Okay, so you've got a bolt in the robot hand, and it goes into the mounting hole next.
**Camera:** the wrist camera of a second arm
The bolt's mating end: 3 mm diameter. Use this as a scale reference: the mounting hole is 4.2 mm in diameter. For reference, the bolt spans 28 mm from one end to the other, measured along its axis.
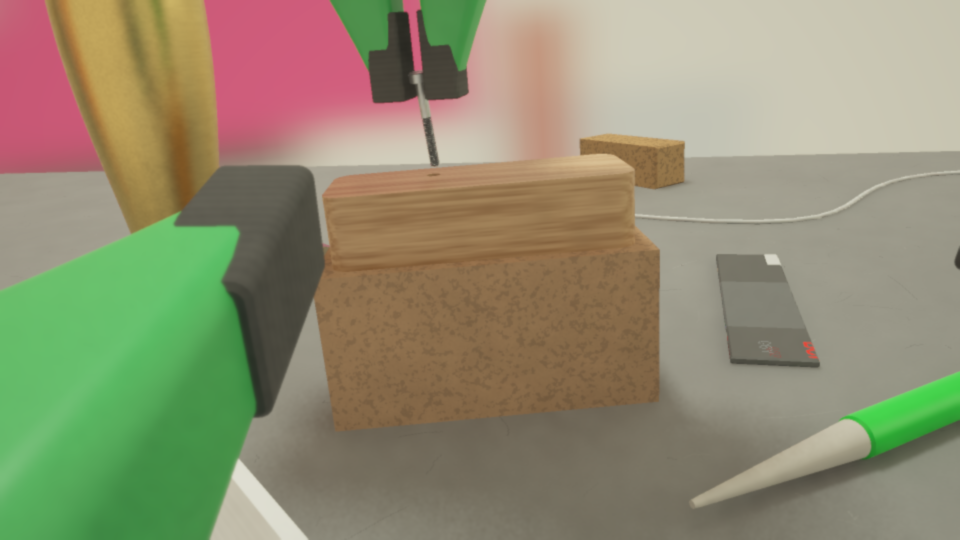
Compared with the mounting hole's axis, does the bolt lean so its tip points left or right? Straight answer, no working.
right
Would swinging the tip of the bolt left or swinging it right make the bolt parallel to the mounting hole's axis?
left
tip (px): x=435, y=165
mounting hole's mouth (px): x=433, y=174
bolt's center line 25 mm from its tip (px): x=419, y=80
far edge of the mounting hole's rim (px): x=433, y=173
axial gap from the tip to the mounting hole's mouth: 3 mm
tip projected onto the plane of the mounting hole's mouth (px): x=436, y=174
